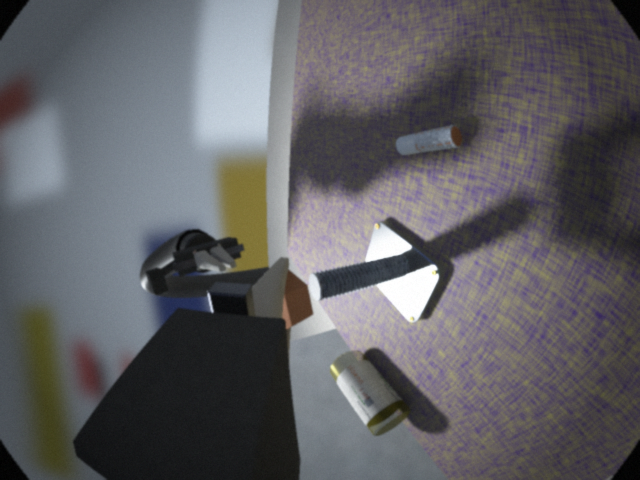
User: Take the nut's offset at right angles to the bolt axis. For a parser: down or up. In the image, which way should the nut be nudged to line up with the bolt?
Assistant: up
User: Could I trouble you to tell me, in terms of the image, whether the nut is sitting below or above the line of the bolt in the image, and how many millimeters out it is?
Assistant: Below, 3.0 mm
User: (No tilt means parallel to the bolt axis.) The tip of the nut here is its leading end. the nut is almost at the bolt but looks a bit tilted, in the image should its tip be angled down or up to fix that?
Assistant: its tip should be angled down.
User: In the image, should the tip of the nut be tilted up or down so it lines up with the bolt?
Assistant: down
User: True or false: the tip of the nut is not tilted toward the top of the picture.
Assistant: False
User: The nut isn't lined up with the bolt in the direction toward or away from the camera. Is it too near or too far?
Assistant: Too near
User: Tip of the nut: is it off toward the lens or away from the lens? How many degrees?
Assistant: Away from the lens, 18.7°
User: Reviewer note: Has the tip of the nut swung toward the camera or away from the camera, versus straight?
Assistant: The tip has swung 18.7° away from the camera.
